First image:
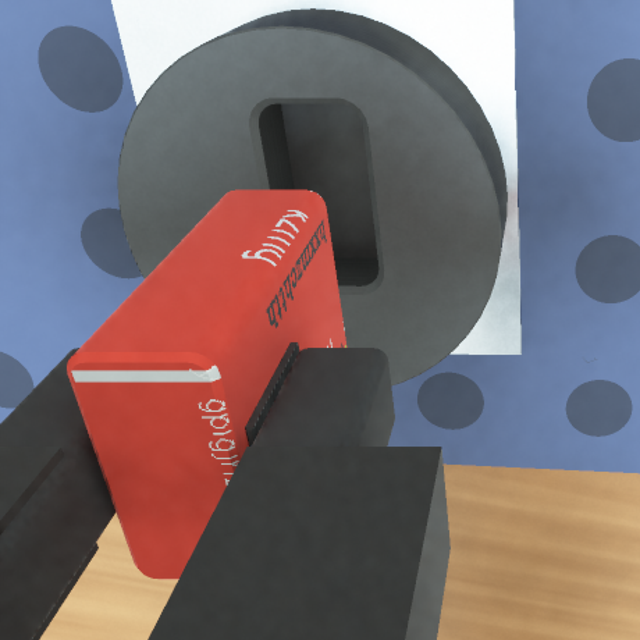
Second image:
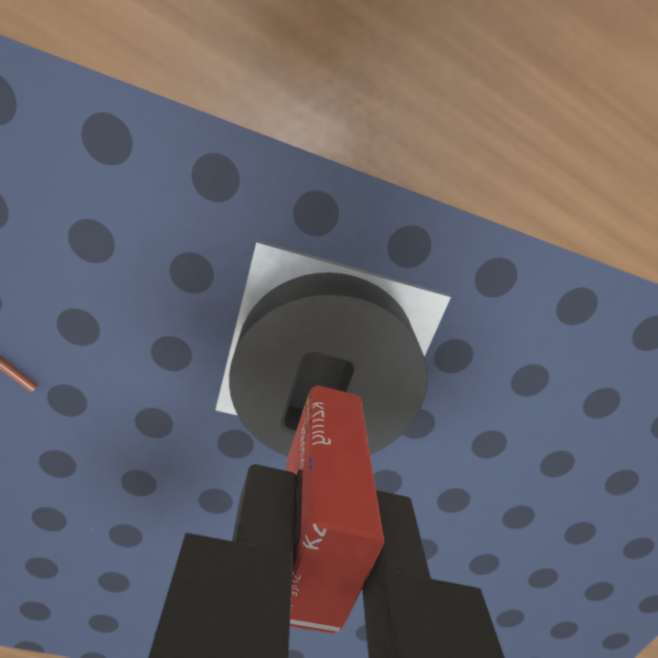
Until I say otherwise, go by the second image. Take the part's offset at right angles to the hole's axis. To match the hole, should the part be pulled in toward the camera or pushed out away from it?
Pushed out
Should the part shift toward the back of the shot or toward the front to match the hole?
Toward the back
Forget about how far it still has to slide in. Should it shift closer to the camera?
No
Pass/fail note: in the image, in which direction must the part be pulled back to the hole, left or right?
Left
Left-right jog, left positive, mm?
1.4 mm
